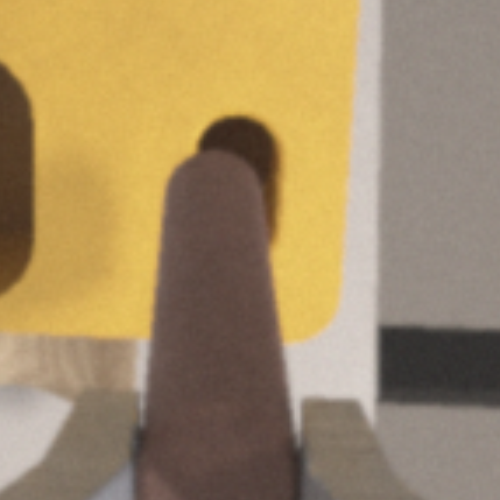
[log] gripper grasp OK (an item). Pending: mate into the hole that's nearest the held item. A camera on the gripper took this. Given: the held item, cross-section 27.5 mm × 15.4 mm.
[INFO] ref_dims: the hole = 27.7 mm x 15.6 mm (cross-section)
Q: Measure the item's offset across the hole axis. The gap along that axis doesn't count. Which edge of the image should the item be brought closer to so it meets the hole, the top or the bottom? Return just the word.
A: bottom
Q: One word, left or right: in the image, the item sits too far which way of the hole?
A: left
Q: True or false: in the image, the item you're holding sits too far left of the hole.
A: True
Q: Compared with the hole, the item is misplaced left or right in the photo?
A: Left
